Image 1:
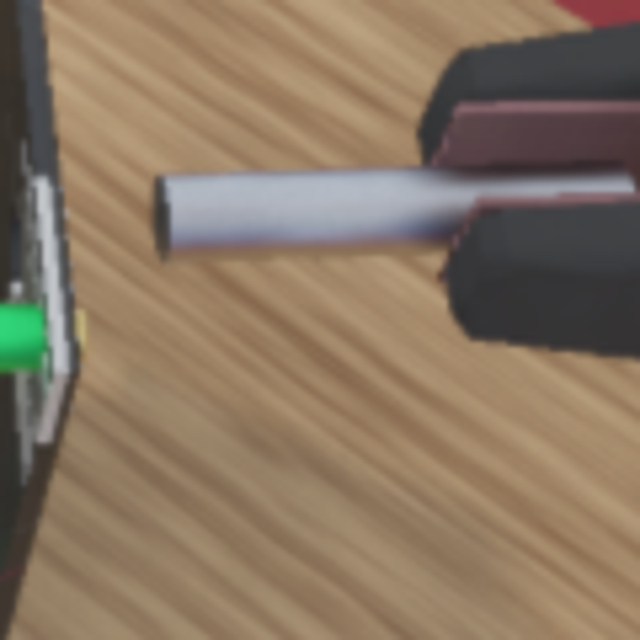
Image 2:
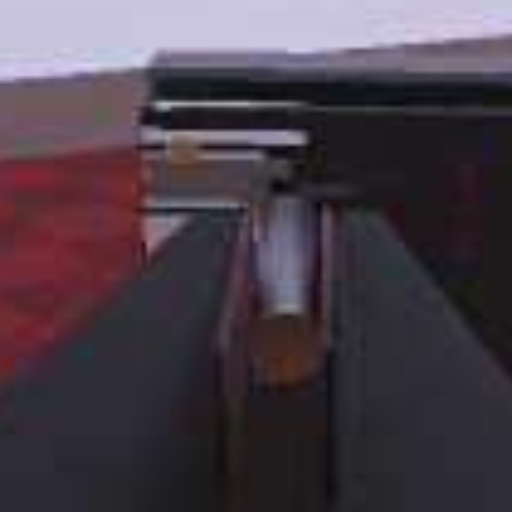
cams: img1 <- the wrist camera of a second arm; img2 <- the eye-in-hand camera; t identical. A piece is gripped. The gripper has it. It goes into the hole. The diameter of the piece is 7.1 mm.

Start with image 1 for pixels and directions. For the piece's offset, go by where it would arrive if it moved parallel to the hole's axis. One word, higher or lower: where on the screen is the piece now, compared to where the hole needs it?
higher

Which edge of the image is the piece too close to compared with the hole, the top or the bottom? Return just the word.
top
